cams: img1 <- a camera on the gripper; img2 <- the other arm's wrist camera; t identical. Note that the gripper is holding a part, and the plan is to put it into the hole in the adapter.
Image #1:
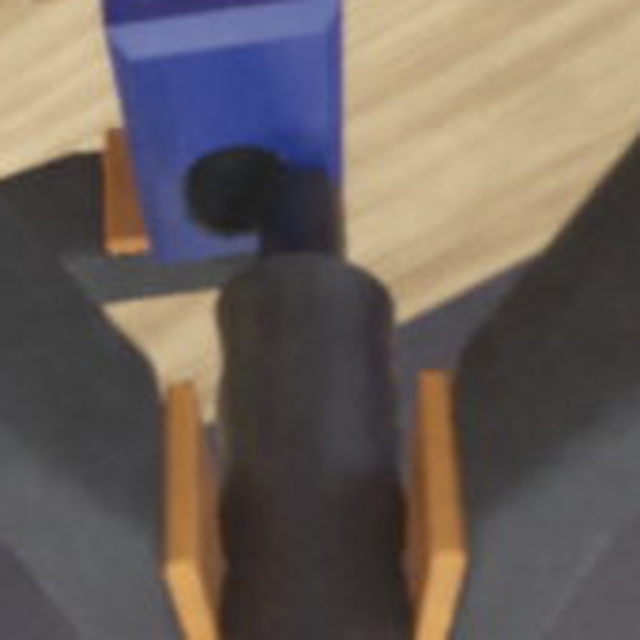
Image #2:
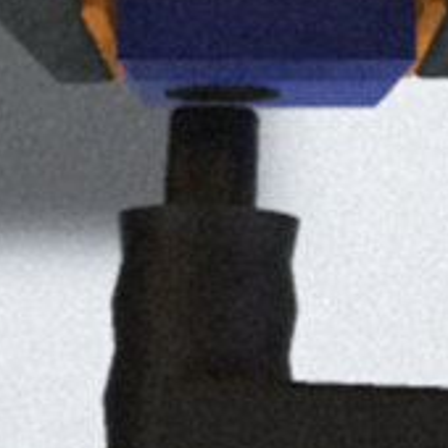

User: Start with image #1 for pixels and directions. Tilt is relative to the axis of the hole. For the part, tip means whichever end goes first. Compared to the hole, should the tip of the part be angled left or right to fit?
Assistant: Left.

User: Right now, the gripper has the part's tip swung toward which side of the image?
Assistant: Right

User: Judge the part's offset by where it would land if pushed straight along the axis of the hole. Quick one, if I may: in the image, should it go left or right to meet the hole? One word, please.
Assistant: left

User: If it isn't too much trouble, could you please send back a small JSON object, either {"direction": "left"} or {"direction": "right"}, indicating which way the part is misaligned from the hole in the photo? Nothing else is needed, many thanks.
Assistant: {"direction": "right"}

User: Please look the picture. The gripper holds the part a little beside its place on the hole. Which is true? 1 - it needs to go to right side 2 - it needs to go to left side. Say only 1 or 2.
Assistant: 2

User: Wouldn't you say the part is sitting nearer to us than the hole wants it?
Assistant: No

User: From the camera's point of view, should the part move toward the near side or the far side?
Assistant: Toward the near side.

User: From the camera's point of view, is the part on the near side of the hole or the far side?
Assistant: The far side.

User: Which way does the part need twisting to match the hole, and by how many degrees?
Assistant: Clockwise, 8°

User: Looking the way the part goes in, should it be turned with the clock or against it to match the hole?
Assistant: With it

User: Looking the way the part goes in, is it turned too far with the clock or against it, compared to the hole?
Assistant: Against it

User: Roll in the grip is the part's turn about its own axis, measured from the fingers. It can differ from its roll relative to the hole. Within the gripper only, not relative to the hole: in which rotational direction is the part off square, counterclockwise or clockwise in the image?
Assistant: Counterclockwise

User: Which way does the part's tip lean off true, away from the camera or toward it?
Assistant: Toward
